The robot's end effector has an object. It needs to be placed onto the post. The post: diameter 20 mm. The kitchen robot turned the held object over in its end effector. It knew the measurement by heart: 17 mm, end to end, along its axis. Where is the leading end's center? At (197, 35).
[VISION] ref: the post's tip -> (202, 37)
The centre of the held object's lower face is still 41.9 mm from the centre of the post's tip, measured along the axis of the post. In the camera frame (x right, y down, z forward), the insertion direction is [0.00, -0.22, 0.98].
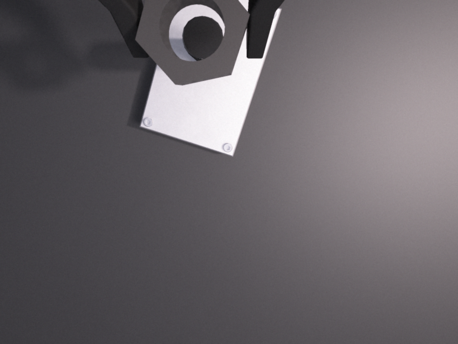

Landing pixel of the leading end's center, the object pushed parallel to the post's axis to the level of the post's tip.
(205, 48)
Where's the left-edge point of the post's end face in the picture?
(183, 37)
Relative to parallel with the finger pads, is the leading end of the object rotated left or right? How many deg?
right, 1°
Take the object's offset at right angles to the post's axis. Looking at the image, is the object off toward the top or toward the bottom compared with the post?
It's off toward the bottom of the image.
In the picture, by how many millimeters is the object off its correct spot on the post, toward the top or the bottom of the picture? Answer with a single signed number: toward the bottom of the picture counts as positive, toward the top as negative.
+5.0 mm
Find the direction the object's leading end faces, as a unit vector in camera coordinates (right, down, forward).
[0.02, -0.22, 0.98]
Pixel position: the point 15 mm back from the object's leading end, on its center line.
(192, 28)
